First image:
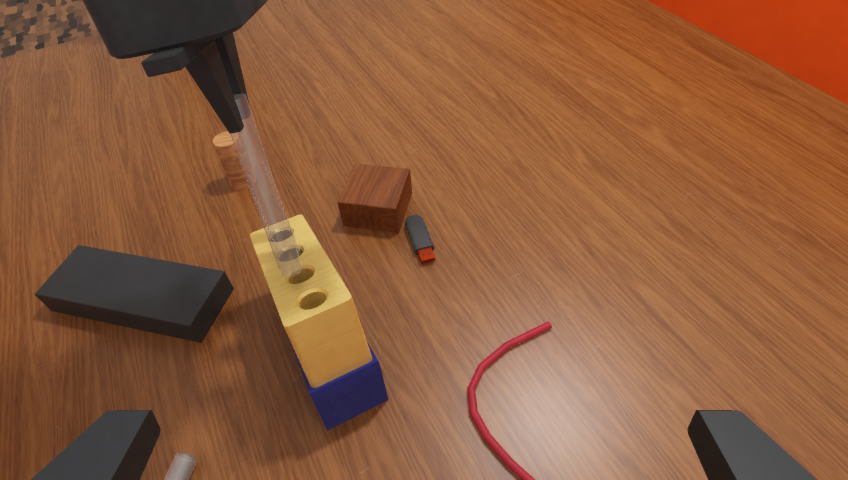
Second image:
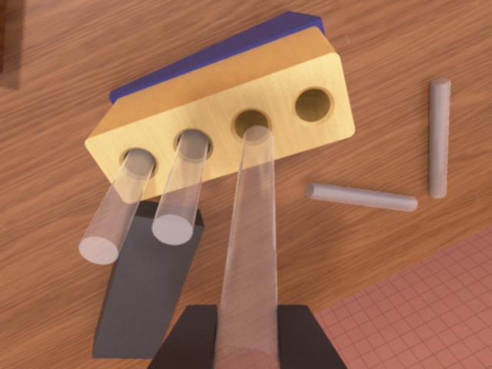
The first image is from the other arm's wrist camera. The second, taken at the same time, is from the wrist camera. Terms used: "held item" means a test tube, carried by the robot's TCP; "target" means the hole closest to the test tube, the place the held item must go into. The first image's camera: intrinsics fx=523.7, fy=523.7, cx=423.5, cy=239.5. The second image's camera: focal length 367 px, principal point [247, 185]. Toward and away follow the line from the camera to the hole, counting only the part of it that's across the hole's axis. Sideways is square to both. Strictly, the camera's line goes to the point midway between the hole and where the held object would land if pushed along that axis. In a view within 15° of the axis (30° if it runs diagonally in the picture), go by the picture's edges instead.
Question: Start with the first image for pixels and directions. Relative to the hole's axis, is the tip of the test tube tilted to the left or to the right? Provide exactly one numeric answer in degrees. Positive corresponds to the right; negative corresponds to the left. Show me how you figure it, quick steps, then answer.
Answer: Tip at [292, 271]
50 mm back along its center line: [267, 199]
If it were straight, that would be at [263, 202]
The difference has a component of 4.0 px to the right
At about 1.81 px/mm, that's 4.0 / 1.81 = 2.2 mm
Its back end leans asin(2.2 / 50) = 3° that way, so its tip points to the left
Answer: -3

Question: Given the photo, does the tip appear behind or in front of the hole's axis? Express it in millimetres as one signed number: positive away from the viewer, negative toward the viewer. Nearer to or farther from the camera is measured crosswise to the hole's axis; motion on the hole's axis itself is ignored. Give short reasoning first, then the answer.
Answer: The first image: tip at [292, 271], hole at [300, 274]
The second image: tip at [258, 138], hole at [251, 127]
Let g be the gap along the axis, d the offset away from the first image's camera, and s the offset to the right in the first image
s ≈ -4.0 mm
In the first image it looks 3.3 mm out along the axis: 0.84 g + 0.54 d = 3.3
In the second image it looks 3.1 mm across the axis (right is positive): -0.96 d - 0.28 s = 3.1
Solving: g = 5.3 mm, d = -2.1 mm
Answer: -2.1

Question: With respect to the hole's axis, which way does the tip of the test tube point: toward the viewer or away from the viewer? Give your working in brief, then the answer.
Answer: Tip at [292, 271]
50 mm back along its center line: [267, 199]
If it were straight, that would be at [263, 202]
The difference has a component of 1.4 px away from the viewer
At about 0.73 px/mm, that's 1.4 / 0.73 = 1.9 mm
Its back end leans asin(1.9 / 50) = 2° that way, so its tip points toward the viewer
Answer: toward
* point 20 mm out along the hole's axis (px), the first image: [289, 248]
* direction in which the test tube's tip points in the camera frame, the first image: [0.16, 0.85, 0.50]
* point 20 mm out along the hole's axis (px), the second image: [251, 148]
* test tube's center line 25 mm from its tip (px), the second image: [256, 166]
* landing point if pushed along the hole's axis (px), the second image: [257, 133]
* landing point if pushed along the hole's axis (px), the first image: [294, 278]
